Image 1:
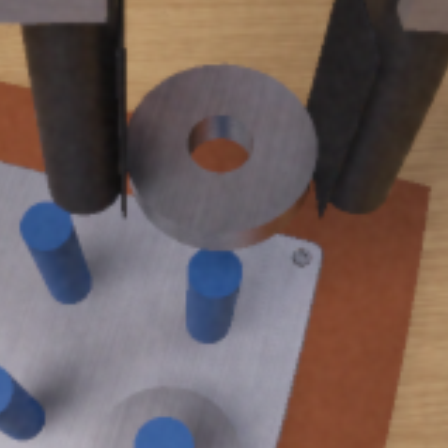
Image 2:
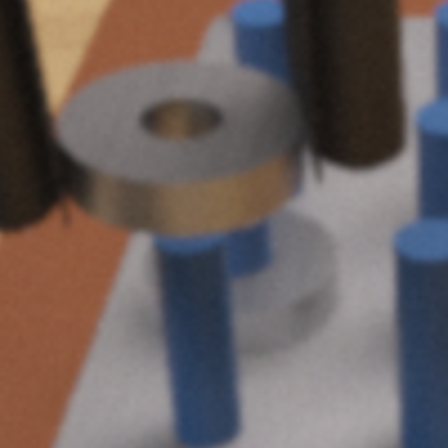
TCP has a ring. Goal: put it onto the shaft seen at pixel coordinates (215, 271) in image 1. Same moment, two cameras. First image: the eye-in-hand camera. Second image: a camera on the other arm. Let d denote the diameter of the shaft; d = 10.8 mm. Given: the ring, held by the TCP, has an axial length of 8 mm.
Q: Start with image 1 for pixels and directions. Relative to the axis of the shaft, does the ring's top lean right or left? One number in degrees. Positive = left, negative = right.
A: 3

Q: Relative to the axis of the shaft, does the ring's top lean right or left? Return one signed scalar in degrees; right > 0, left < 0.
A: -3

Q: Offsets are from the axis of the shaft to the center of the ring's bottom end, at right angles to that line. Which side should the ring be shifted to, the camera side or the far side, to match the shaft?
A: The camera side, 13.4 mm.

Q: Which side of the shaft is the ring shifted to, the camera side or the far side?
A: The far side, 13.4 mm.

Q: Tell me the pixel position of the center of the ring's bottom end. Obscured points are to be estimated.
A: (220, 165)

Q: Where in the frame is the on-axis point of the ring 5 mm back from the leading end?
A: (220, 152)

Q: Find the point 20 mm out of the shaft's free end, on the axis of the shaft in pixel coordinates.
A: (220, 231)

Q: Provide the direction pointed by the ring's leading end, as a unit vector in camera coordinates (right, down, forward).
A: [0.08, 0.43, 0.90]

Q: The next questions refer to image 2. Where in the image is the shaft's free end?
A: (188, 232)

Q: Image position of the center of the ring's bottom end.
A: (183, 172)

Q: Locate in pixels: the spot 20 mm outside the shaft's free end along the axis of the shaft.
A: (176, 111)

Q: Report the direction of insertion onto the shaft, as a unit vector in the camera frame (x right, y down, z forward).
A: [0.07, 0.81, 0.58]

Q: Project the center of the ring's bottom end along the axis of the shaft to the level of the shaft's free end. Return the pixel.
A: (194, 284)

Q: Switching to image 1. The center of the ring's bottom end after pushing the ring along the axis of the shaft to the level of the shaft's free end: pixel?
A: (216, 208)
